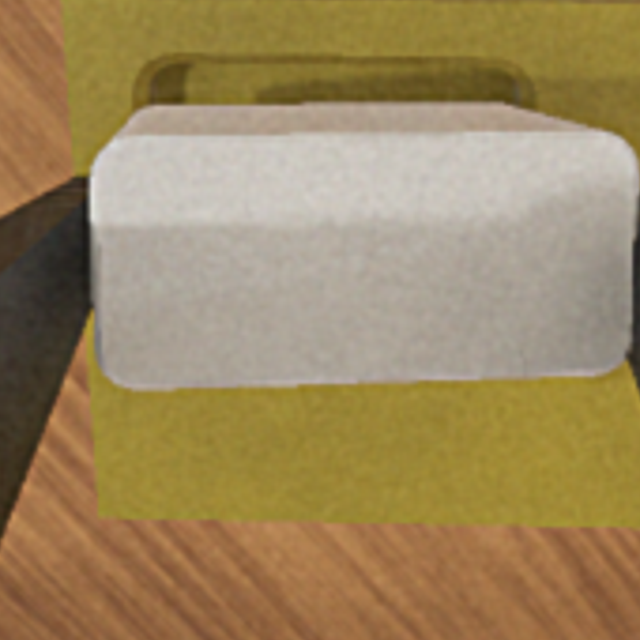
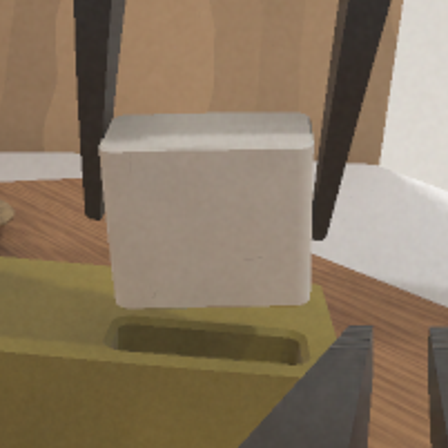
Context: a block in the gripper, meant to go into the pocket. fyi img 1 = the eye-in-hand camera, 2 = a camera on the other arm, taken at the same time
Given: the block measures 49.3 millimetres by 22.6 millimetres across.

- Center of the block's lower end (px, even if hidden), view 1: [327, 195]
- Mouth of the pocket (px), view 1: [333, 151]
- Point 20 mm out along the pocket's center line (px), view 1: [329, 211]
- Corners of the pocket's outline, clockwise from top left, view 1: [144, 66], [524, 71], [514, 233], [152, 228]
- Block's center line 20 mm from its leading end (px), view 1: [344, 220]
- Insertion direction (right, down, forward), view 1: [0.02, -0.36, 0.93]
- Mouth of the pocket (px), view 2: [207, 339]
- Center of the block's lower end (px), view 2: [213, 284]
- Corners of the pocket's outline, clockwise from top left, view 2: [120, 316], [298, 332], [304, 363], [107, 346]
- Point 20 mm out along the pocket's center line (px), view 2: [213, 266]
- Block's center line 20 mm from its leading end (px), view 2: [210, 215]
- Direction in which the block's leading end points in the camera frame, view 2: [-0.07, 0.83, 0.55]
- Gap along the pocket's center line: 15.0 mm
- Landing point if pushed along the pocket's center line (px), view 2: [209, 339]
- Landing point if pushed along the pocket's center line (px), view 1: [330, 151]

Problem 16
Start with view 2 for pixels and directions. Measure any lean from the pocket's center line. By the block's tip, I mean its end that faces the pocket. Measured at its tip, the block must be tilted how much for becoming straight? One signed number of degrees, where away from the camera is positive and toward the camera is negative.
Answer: -15°

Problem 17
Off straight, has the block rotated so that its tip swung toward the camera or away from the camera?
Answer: Away from the camera
